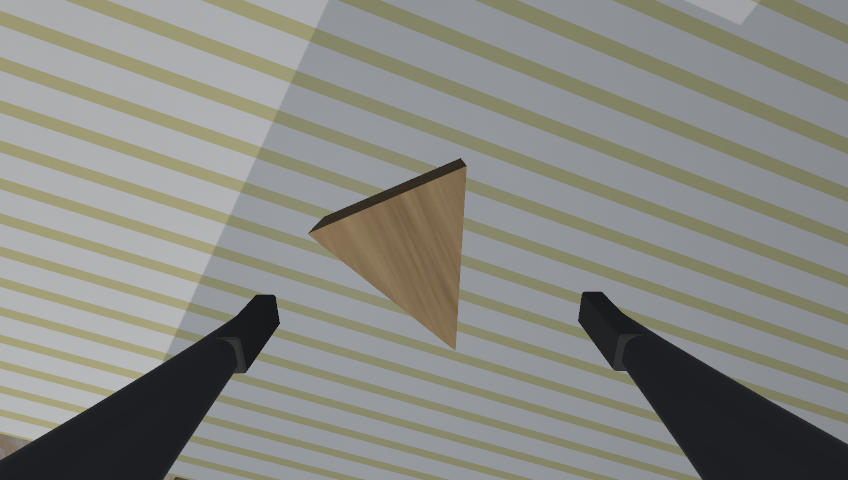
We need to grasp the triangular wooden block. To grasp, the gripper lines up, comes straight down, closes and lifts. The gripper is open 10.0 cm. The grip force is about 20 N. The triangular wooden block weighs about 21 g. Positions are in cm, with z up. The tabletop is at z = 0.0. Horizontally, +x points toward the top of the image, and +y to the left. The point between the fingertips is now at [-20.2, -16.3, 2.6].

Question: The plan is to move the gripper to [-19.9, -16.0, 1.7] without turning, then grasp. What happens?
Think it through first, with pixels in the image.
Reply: Open fingertips: [276, 288] and [561, 286]
Their height above the table: 1.7 cm
Way in: clear.
The fingers overlap it by 0.3 cm from their tips.
Width at the pads: 3.1 cm
Once gripped, the pads press on it about 25° from head-on.
Weight: about 21 g
Center of mass: [411, 245], 1.3 cm horizontally from the middle of where it's gripped
The pads can hold that.
Answer: It's held firmly, and lifts cleanly.

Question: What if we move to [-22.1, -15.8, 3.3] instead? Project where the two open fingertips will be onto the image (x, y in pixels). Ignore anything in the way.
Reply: [260, 368] and [563, 366]
